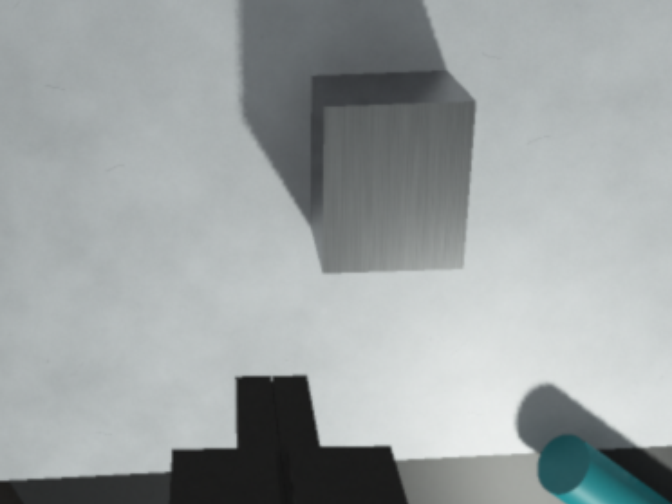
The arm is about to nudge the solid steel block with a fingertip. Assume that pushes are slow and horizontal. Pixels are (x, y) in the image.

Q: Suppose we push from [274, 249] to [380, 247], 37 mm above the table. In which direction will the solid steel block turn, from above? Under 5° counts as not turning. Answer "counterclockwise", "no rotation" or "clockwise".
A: counterclockwise
